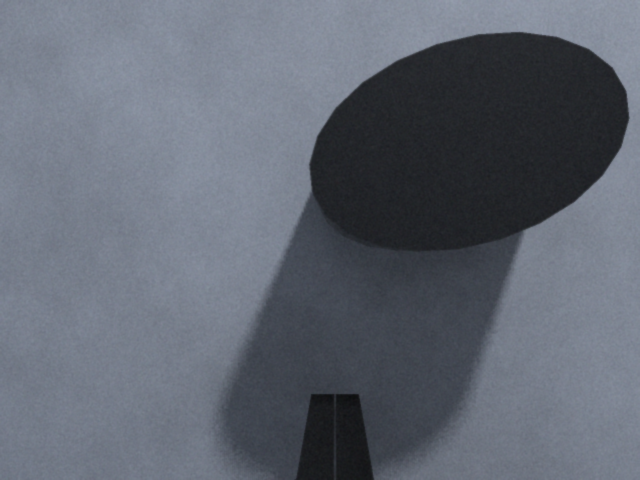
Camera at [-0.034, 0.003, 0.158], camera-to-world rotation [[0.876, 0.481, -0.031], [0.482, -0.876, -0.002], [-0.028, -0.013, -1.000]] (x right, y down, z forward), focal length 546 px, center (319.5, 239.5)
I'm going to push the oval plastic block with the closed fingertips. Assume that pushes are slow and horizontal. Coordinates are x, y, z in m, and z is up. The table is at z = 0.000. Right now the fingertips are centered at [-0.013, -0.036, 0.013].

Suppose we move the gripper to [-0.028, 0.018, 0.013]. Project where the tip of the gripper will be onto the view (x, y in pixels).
[382, 208]

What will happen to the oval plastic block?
It slides, and turns clockwise by about 10° (seen from above).

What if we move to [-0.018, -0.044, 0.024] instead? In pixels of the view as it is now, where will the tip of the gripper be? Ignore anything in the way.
[298, 446]
